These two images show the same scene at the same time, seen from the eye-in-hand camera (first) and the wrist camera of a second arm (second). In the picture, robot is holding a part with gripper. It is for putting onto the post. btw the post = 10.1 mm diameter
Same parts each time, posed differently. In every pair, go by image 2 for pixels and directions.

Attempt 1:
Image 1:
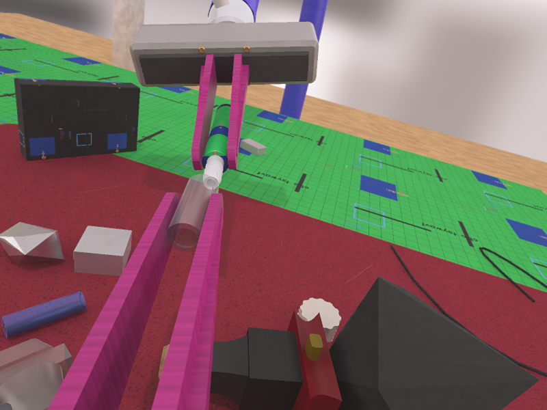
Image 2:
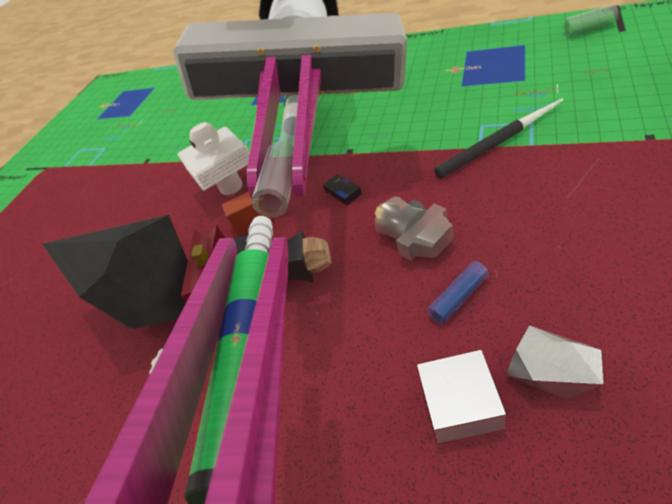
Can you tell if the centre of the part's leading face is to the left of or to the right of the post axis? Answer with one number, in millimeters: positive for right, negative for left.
2
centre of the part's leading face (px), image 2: (269, 203)
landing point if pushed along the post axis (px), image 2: (267, 217)

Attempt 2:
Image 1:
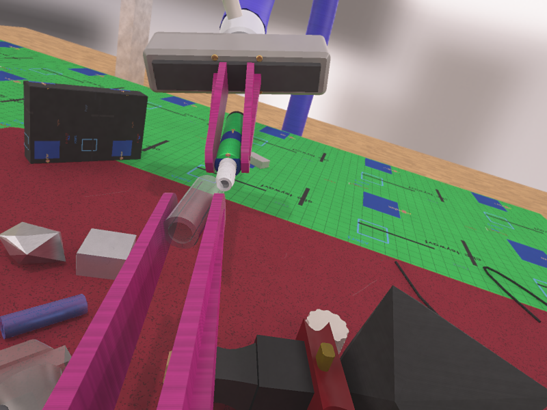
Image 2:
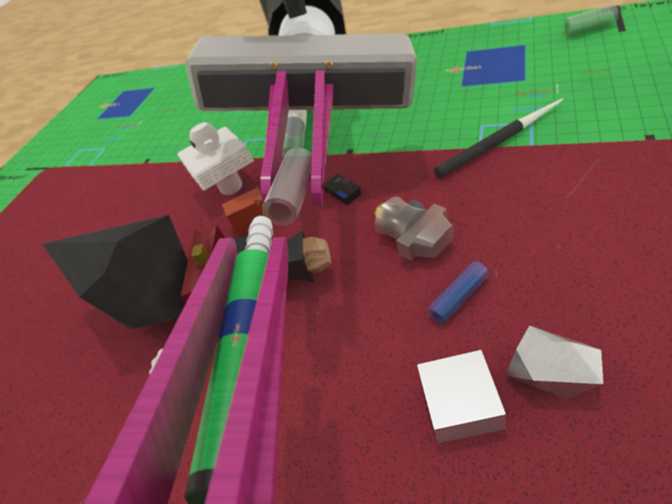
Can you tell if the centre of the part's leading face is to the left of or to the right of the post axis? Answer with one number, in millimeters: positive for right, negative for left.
7
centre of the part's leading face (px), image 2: (279, 212)
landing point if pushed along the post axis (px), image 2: (278, 222)

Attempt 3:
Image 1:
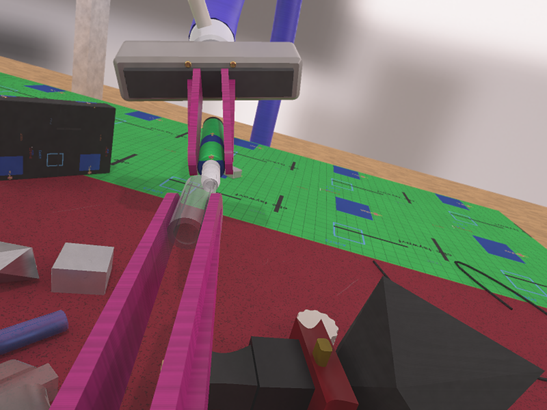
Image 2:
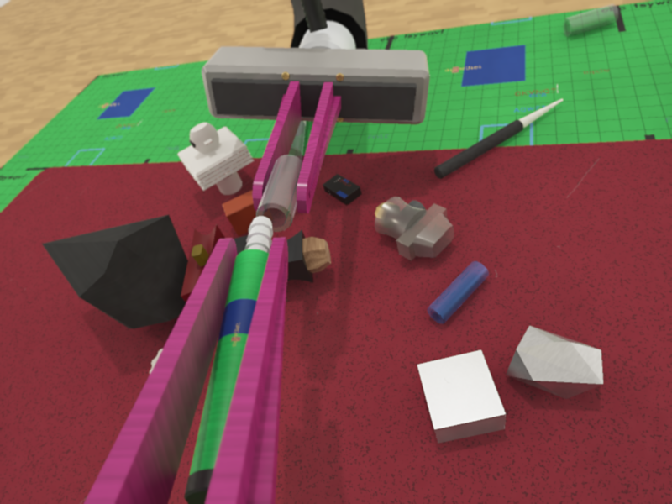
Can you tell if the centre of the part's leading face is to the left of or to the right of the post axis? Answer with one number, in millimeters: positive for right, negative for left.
5
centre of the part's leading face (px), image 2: (274, 217)
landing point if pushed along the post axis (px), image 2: (273, 223)

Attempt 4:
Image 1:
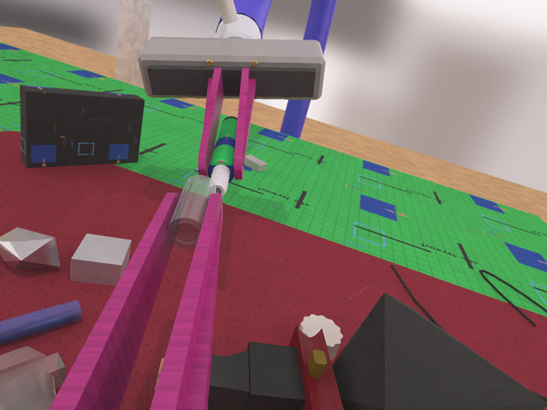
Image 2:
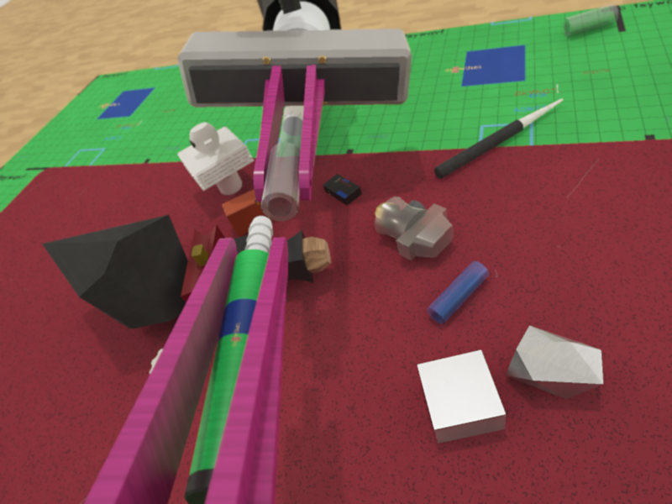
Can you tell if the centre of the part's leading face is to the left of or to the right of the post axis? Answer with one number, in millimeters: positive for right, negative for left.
6
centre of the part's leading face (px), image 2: (279, 207)
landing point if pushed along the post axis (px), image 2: (278, 215)

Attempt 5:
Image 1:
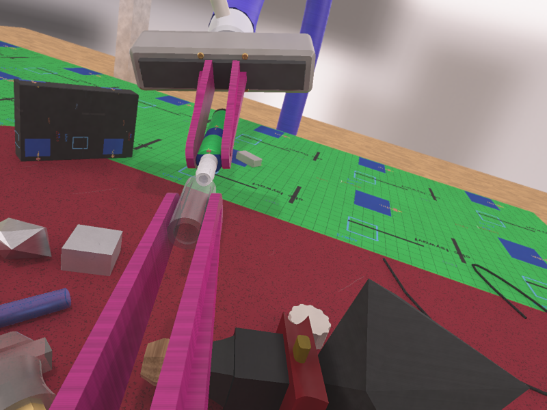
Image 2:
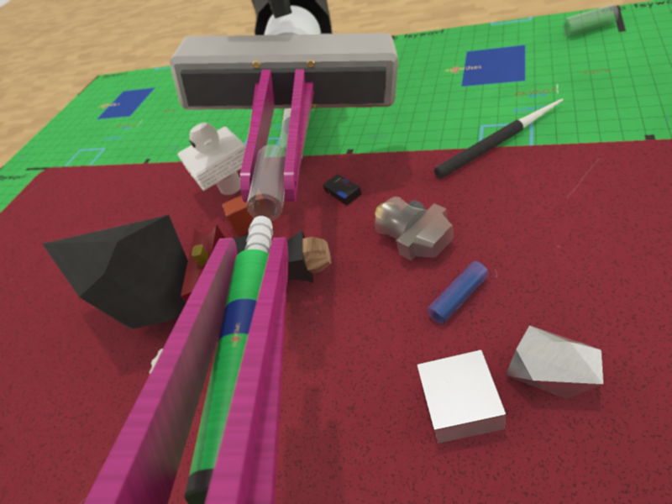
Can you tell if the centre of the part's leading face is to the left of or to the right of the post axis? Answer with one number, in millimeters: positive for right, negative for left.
0
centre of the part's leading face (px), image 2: (264, 208)
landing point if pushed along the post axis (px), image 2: (262, 223)
